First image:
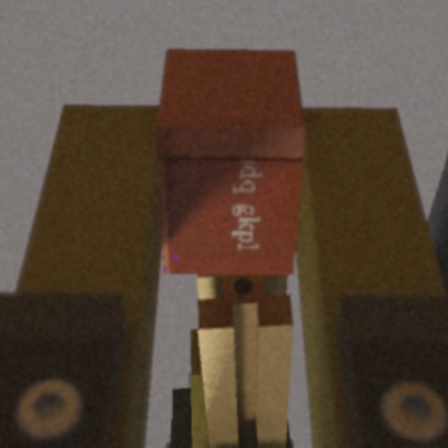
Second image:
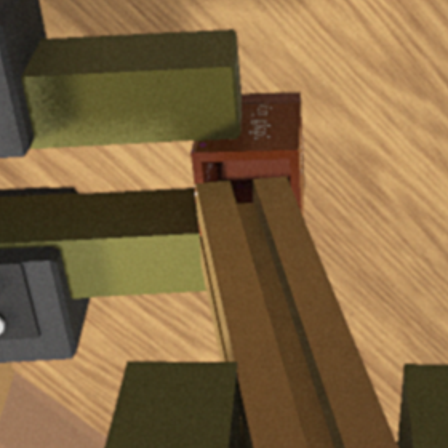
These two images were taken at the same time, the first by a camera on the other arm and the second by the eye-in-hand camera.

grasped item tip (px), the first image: [243, 286]
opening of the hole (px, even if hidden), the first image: [228, 229]
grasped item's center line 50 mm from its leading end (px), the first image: [245, 416]
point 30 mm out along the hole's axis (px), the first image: [226, 356]
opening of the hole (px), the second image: [248, 200]
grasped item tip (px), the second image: [243, 221]
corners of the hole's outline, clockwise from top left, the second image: [201, 161], [289, 159], [293, 236], [209, 239]
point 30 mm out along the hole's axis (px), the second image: [237, 292]
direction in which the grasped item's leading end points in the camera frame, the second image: [-0.19, -0.57, 0.80]
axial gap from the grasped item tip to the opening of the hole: 12 mm
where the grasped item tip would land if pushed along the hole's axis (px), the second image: [247, 187]
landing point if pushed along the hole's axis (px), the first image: [245, 229]
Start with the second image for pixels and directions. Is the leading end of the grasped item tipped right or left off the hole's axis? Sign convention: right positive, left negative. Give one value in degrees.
-11
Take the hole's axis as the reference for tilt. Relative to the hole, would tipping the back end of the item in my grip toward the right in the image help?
No
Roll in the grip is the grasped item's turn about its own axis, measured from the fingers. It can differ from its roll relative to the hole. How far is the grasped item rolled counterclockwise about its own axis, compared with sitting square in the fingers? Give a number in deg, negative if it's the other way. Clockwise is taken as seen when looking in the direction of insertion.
0
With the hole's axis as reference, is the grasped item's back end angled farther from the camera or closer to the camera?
closer
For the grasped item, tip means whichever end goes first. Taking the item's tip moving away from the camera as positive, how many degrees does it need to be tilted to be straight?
-4°
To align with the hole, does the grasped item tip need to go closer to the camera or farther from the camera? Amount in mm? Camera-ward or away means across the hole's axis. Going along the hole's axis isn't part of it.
farther, 3 mm
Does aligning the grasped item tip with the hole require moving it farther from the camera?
yes
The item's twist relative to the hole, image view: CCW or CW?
CW
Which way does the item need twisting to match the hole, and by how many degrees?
Counterclockwise, 2°
